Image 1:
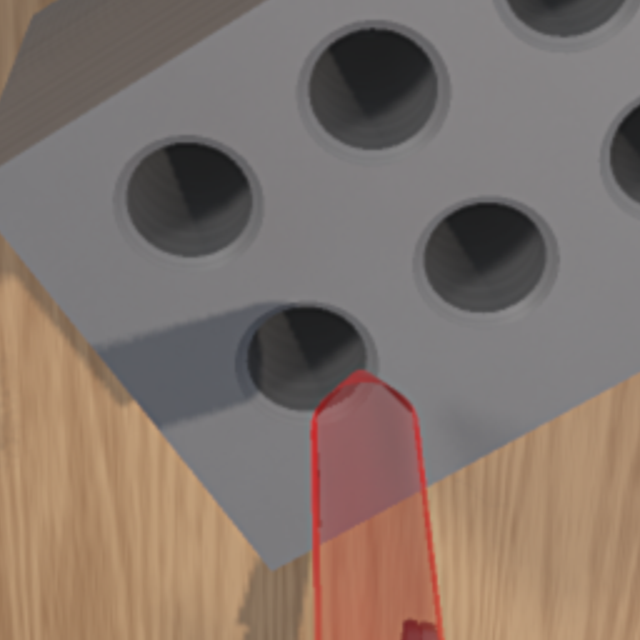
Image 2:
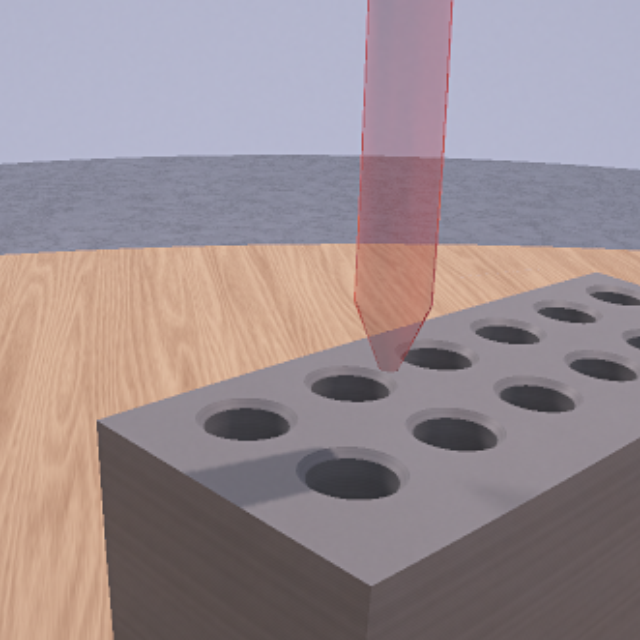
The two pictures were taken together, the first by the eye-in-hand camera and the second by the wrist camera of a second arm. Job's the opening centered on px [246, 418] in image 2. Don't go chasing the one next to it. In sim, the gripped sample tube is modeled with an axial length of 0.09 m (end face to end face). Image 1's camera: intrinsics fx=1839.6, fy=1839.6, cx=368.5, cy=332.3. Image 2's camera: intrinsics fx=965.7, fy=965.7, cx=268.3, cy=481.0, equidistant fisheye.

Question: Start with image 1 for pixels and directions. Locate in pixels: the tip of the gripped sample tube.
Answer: (361, 381)
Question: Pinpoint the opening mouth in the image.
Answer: (188, 205)
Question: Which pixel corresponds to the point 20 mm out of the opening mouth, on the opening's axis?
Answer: (179, 283)
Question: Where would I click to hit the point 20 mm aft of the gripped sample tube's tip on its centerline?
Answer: (368, 477)
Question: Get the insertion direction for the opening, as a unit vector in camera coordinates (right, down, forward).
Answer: [-0.04, -0.47, 0.88]
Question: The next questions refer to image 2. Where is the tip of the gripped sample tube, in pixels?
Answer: (388, 368)
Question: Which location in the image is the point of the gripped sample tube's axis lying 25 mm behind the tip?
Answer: (399, 206)
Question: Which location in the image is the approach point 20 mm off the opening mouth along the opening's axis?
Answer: (248, 304)
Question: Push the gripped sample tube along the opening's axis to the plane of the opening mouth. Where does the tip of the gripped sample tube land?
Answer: (381, 452)
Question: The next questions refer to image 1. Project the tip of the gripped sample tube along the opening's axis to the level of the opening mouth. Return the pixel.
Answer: (357, 321)
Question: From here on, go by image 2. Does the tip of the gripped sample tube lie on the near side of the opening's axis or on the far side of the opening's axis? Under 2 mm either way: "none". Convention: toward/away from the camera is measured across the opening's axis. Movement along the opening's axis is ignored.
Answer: Near side
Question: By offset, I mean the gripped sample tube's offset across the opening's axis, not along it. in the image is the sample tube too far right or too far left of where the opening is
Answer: too far right
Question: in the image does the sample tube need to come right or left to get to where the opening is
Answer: left
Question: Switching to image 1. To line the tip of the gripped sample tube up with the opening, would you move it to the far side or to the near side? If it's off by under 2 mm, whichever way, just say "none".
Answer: Near side
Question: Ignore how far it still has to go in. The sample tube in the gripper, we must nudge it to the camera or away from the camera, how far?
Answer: To the camera, 14.6 mm.
